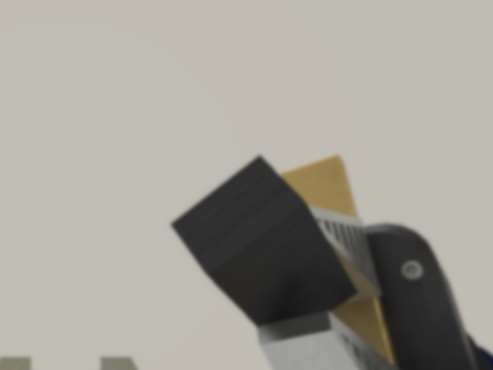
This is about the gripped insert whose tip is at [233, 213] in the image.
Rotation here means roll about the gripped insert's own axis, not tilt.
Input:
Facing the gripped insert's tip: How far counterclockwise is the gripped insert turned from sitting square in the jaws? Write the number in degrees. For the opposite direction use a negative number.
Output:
26.3

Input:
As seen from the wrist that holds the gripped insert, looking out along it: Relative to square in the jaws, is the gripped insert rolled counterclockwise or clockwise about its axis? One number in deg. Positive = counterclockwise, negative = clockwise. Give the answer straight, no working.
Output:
-26.3

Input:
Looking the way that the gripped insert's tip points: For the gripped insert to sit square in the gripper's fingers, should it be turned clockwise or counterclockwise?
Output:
Counterclockwise
